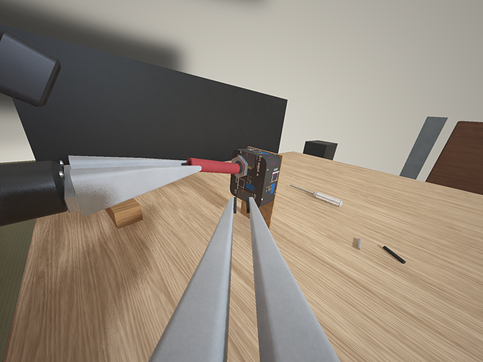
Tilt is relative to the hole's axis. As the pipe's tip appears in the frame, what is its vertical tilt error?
Tip tilted down

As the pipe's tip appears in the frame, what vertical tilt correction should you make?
Tip tilted up
